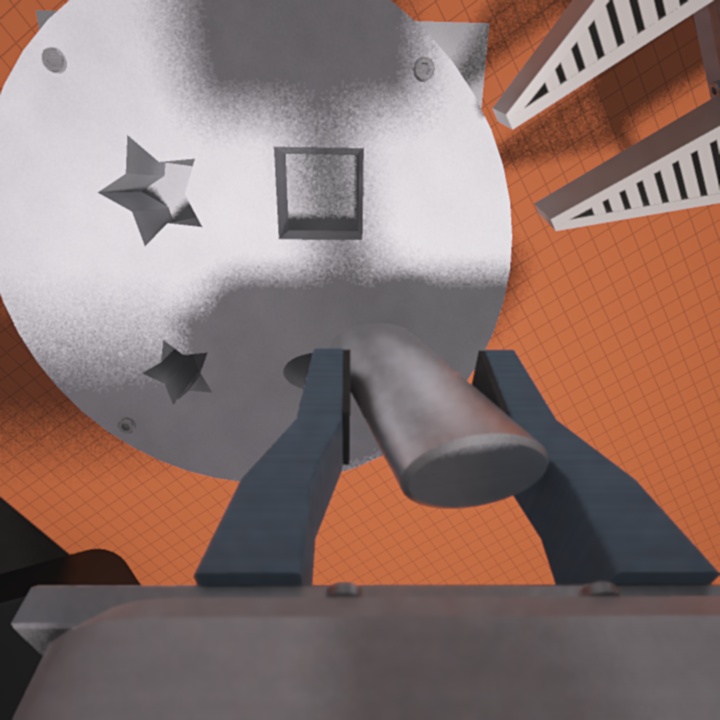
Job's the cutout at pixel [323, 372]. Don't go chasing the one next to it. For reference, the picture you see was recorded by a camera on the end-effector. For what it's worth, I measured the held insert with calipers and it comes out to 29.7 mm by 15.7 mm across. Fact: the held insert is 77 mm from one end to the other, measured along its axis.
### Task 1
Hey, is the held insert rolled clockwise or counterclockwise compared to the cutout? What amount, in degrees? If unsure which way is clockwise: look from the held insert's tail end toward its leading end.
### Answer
0°
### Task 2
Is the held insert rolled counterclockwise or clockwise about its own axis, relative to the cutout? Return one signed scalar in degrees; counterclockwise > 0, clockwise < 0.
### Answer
0
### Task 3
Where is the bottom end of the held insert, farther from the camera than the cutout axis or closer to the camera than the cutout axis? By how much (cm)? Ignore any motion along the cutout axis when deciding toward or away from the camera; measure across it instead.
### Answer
1.6 cm closer
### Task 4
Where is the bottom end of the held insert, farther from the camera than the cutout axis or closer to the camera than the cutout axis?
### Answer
closer
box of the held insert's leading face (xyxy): [333, 325, 410, 363]
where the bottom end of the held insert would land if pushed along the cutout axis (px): (369, 330)
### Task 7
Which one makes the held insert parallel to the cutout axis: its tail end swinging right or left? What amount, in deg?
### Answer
11° left
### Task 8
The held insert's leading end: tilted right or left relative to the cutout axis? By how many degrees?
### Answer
11° left
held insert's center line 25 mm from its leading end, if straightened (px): (378, 373)
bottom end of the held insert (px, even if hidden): (372, 344)
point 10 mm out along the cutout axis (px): (322, 382)
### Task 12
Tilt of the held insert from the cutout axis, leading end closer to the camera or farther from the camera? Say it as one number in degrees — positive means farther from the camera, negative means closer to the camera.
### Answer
0
